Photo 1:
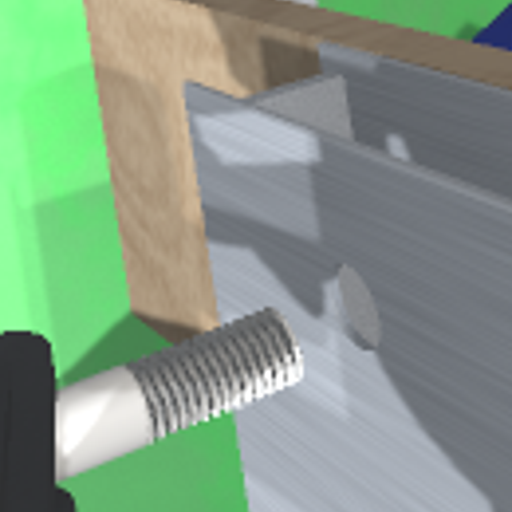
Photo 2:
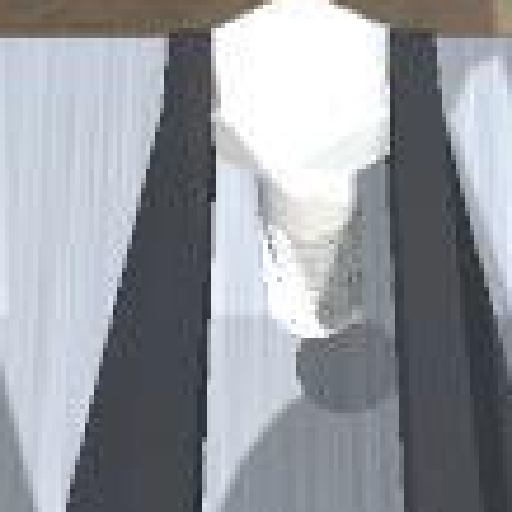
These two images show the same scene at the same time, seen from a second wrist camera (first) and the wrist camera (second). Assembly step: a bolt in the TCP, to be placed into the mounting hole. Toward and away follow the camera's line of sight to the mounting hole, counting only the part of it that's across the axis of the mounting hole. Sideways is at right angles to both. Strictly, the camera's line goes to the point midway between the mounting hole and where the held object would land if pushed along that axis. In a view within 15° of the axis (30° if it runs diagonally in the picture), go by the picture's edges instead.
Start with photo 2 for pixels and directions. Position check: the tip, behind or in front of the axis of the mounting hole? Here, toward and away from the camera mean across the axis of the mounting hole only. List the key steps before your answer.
Photo 2: tip at (315, 296), mounting hole at (347, 364)
Photo 1: tip at (284, 343), mounting hole at (353, 306)
Let g be the gap along the axis, d the offset away from photo 2's camera, and s the offset to the right in photo 2
s ≈ -3.0 mm
In photo 2 it looks 5.5 mm out along the axis: 0.36 g + 0.93 d + 0.02 s = 5.5
In photo 1 it looks 8.4 mm out along the axis: 0.87 g + 0.42 d - 0.25 s = 8.4
Solving: g = 7.3 mm, d = 3.2 mm
Answer: Behind
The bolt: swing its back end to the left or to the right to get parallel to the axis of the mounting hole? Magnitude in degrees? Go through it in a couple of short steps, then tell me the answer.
Tip at (315, 296)
30 mm back along its center line: (303, 119)
If it were straight, that would be at (319, 136)
The difference has a component of 16.4 px to the left
At about 13.68 px/mm, that's 16.4 / 13.68 = 1.2 mm
Its back end leans asin(1.2 / 30) = 2° that way, so its tip points to the right
Answer: Right, 2 degrees
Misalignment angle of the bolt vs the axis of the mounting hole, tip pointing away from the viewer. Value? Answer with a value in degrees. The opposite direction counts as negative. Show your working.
If it were straight, the bolt would be seen about 23° from end-on
It's seen about 25° from end-on
Its back end leans 25 - 23 = 2° away from the viewer, so its tip points toward the viewer
Answer: -2
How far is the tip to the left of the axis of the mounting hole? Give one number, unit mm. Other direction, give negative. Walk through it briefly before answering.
Tip at (315, 296), mounting hole at (347, 364)
Gap along the axis ≈ 7.3 mm
Pushed straight in, it lands at (314, 328)
Its miss has a component of 34.5 px to the left
Scale that way ≈ 11.55 px/mm
Offset = 34.5 / 11.55 = 3.0 mm
Answer: 3.0
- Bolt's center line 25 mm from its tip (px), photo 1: (74, 428)
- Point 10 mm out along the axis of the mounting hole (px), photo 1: (275, 336)
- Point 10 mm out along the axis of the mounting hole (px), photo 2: (350, 320)
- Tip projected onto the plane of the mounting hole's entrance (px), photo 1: (339, 322)
